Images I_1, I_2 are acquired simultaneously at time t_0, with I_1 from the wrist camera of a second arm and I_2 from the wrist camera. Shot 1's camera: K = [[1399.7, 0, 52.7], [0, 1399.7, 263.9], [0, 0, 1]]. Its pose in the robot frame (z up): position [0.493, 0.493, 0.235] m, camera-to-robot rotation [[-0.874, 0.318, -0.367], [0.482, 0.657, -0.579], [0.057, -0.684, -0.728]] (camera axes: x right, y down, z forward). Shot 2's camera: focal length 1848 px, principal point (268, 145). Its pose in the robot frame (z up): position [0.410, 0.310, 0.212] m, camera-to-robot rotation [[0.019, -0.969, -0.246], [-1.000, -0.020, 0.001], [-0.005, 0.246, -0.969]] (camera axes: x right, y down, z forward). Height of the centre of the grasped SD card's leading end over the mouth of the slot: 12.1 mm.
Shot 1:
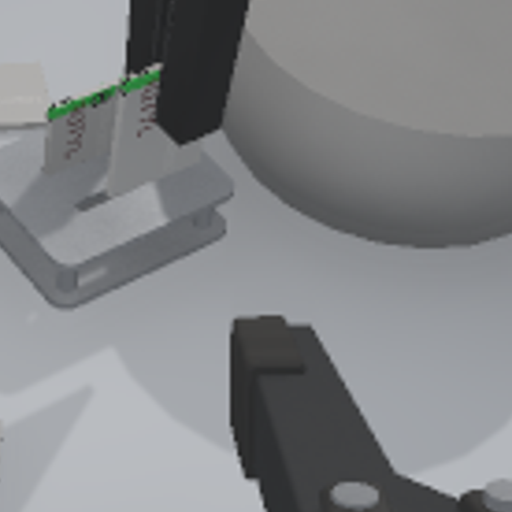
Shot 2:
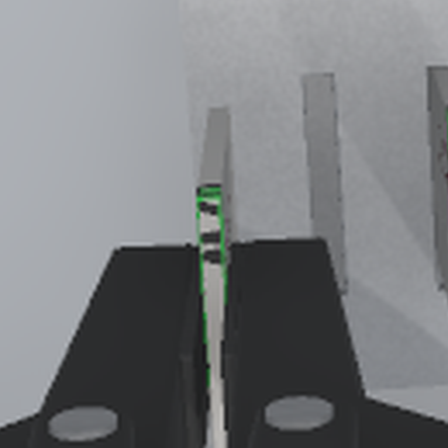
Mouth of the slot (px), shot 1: (122, 188)
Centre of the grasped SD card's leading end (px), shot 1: (152, 177)
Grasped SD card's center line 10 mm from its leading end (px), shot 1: (158, 143)
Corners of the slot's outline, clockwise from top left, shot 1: (73, 203), (161, 165), (169, 173), (81, 211)
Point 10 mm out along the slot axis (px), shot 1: (126, 155)
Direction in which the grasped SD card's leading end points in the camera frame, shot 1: [-0.07, 0.69, 0.72]
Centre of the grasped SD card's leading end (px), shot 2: (226, 218)
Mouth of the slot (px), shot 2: (325, 187)
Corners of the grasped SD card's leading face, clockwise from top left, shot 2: (209, 106), (229, 105), (243, 327), (223, 328)
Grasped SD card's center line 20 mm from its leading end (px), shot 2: (220, 283)
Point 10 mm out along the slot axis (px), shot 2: (327, 213)
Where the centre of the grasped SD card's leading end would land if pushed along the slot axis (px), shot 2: (229, 187)
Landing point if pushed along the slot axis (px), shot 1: (147, 217)
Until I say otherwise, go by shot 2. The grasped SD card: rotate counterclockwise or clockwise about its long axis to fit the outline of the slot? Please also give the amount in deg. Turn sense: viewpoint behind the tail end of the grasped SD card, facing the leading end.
0.8° counterclockwise
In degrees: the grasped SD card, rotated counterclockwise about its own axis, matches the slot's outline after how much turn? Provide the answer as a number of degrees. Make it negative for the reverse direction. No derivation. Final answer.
+0.8
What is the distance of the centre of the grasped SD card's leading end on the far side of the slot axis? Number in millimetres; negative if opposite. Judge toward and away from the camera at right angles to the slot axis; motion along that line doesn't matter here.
0.0
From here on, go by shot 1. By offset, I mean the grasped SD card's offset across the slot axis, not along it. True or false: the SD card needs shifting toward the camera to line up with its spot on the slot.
False
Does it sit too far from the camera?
No.
